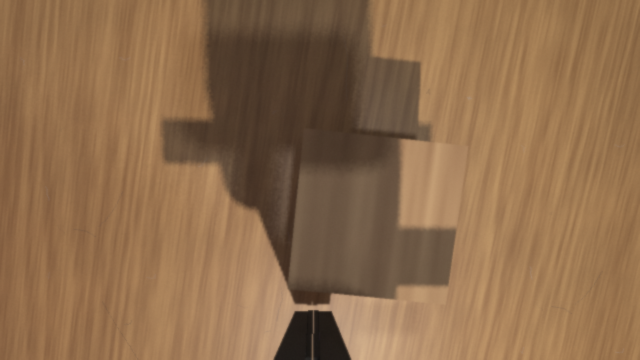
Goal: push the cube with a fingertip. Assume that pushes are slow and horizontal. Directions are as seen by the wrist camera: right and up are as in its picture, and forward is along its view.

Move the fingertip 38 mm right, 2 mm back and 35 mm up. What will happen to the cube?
It slides, and turns counterclockwise by about 25° (seen from above).
